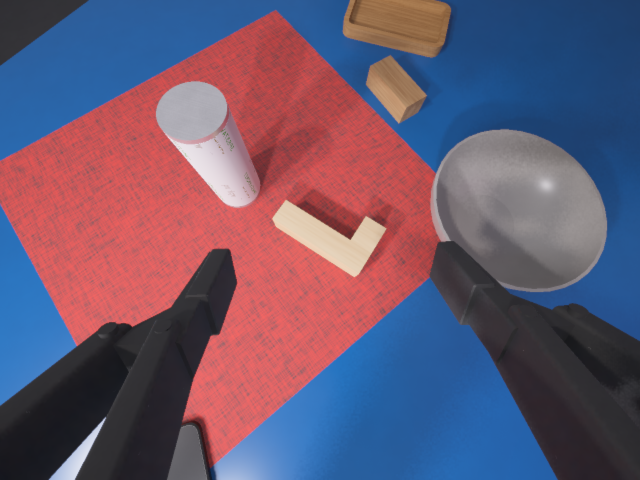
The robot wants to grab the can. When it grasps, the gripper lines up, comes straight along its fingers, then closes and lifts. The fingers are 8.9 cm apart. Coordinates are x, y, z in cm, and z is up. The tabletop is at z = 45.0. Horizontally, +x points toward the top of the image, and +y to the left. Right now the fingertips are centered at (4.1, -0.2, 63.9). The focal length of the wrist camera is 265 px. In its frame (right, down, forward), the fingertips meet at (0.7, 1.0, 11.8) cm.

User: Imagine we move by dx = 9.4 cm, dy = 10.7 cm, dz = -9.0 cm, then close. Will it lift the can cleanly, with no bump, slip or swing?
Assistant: No
